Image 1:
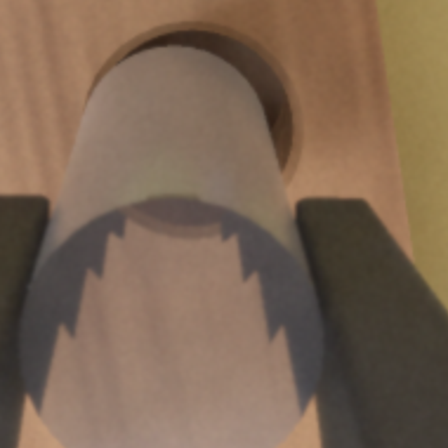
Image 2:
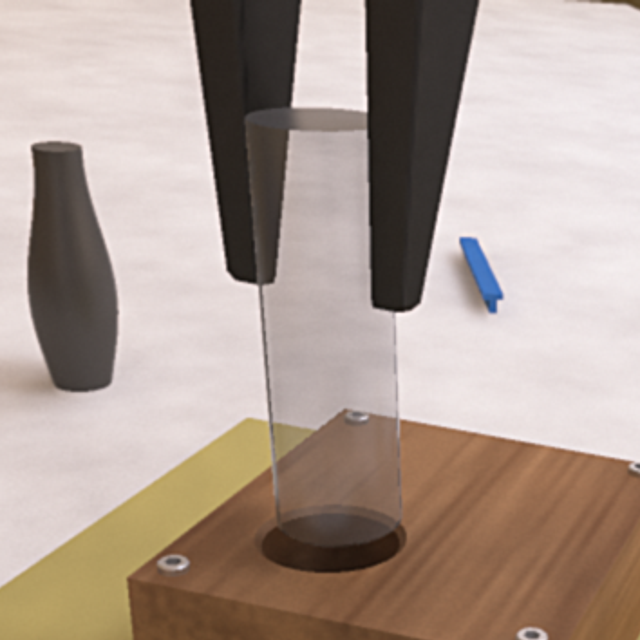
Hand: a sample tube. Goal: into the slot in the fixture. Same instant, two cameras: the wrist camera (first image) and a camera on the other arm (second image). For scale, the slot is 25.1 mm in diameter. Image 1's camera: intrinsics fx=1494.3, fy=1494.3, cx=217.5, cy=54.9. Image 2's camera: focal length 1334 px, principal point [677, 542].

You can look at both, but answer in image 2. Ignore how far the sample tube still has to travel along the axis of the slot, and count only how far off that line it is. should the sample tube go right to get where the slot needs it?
no
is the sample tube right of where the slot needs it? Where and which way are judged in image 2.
yes
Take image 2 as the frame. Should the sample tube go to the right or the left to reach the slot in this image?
The left
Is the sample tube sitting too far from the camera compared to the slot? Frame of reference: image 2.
No
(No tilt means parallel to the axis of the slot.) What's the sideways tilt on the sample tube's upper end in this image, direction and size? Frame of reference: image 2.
Left, 2°
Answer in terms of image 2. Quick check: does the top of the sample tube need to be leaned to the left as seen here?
No.
